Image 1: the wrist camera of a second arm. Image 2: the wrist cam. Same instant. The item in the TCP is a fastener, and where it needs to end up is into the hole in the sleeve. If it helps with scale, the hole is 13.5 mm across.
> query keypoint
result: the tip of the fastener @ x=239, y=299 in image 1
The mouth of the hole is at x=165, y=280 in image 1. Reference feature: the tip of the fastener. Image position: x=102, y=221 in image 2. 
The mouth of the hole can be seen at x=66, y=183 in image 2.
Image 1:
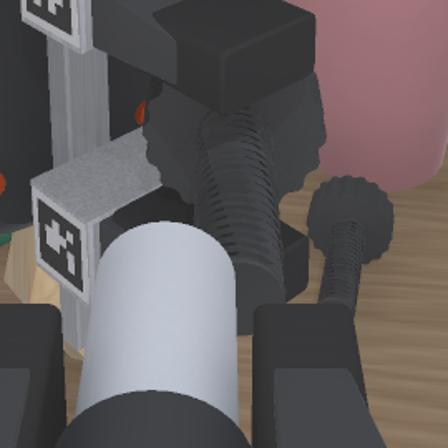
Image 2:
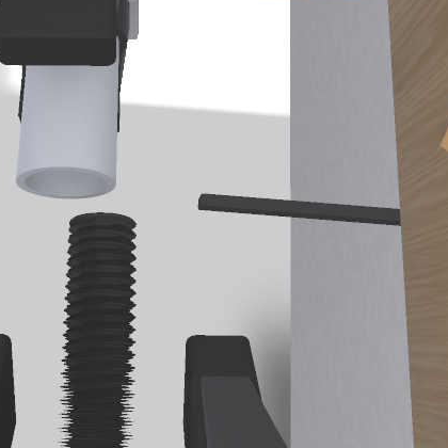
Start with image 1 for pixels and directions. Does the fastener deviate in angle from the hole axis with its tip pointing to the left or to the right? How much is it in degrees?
0 degrees
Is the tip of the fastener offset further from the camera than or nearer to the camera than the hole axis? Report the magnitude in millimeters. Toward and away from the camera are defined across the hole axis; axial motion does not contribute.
Further, 6 mm
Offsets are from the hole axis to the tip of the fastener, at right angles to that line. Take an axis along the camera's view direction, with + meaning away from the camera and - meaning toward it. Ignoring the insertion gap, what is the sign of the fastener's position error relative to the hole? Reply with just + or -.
+
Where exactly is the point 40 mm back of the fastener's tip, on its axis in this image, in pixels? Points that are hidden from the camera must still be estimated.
x=234, y=126
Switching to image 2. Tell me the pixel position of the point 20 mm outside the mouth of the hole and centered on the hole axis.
x=59, y=310
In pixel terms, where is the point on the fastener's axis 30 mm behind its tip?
x=96, y=413
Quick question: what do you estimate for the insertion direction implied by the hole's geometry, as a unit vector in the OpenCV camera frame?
[0.01, -0.88, 0.47]
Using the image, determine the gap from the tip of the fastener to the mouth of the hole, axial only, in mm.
4 mm
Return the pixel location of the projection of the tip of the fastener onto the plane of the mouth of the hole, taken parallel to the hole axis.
x=103, y=200
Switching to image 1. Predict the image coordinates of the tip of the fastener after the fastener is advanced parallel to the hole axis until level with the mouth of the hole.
x=240, y=321
